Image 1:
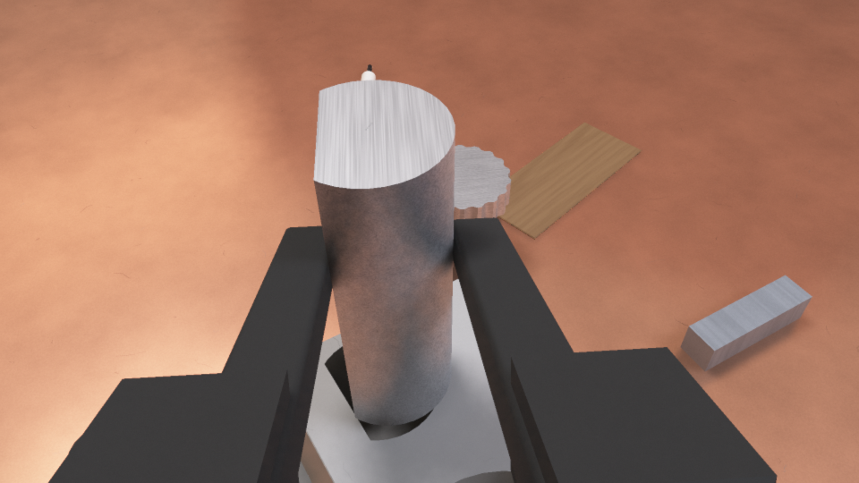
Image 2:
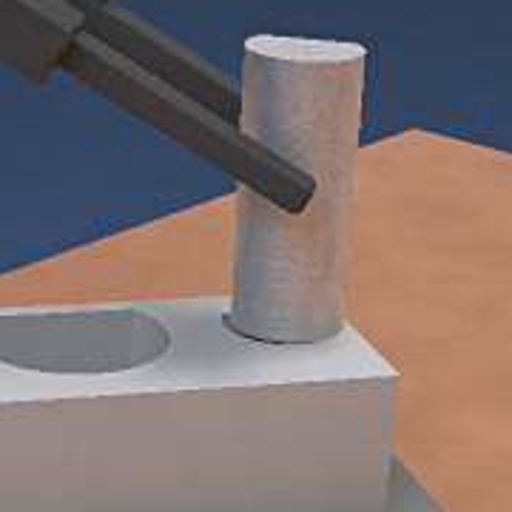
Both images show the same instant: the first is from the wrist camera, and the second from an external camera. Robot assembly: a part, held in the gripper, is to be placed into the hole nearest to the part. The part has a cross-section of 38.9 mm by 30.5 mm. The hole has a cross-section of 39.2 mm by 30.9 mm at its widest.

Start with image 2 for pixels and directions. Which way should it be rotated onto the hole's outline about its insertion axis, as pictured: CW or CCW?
CCW

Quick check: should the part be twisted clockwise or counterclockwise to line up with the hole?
counterclockwise

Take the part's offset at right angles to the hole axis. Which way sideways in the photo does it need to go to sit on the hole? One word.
left

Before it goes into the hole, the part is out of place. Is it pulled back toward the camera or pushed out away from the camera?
Pulled back

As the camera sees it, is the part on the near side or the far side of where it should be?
the near side
